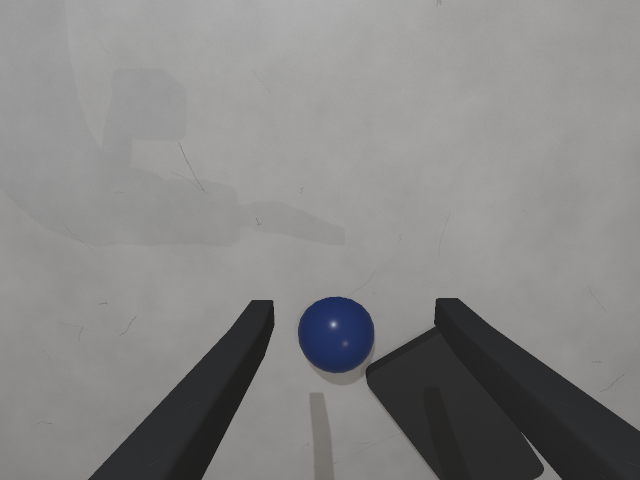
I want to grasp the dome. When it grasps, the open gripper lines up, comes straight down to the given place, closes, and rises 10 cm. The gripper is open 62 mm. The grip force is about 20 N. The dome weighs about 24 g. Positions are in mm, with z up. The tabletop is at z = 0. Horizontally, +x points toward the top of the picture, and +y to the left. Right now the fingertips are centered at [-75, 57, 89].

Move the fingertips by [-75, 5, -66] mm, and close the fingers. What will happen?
It slips out as the fingers close.
